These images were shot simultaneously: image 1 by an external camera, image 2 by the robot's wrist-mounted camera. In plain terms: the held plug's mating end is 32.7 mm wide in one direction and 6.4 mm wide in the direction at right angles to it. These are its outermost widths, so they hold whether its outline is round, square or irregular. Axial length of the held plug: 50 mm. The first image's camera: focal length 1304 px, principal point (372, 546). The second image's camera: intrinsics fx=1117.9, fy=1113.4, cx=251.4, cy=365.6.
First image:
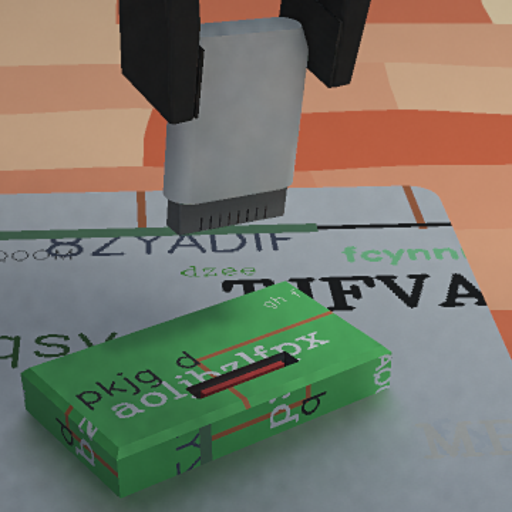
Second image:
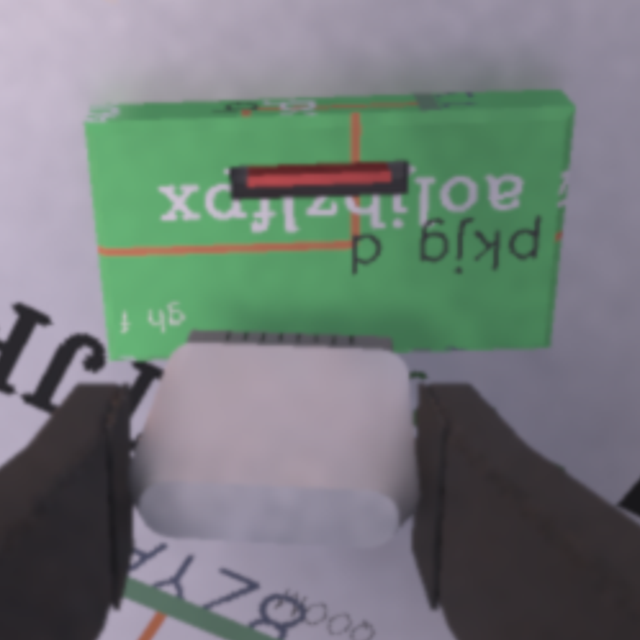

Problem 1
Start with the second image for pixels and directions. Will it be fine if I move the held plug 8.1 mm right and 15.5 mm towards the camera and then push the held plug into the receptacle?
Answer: Not yet. Swing the held plug's back end 4 degrees right and 4 degrees away from the camera, pivoting on its tip. Then make that move, and slide it straight in.
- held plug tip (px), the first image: (226, 220)
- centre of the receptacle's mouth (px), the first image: (243, 374)
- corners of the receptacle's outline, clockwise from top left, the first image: (184, 388), (285, 350), (299, 361), (198, 399)
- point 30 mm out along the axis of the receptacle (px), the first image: (241, 273)
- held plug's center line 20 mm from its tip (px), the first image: (233, 147)
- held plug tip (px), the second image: (290, 350)
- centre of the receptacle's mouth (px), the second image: (319, 180)
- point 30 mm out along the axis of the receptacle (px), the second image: (329, 242)
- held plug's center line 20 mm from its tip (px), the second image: (282, 405)
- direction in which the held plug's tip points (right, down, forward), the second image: [0.09, -0.42, 0.91]
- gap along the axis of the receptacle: 36.3 mm
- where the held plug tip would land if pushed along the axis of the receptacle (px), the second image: (284, 262)
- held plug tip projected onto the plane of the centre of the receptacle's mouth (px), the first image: (229, 341)
